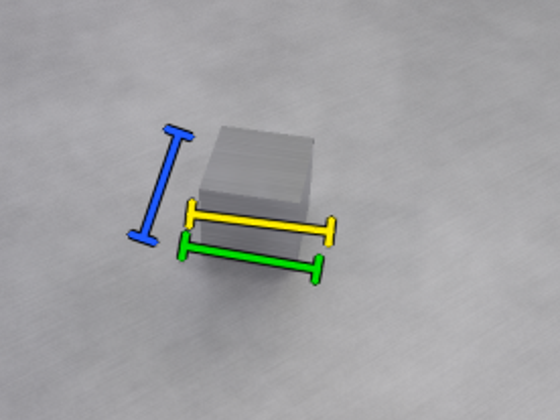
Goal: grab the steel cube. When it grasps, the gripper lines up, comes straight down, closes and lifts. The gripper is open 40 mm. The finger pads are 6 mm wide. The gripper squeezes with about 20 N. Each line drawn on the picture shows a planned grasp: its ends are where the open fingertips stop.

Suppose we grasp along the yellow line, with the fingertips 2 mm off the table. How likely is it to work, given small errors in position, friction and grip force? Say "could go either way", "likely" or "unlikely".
likely
